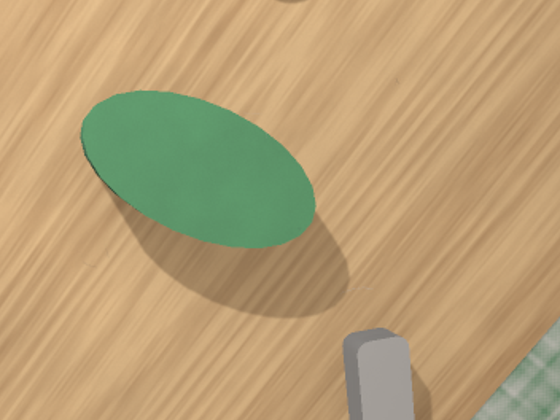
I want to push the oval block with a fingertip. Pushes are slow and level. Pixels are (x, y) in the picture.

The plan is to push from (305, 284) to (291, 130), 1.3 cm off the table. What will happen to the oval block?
It slides, and turns counterclockwise by about 40° (seen from above).
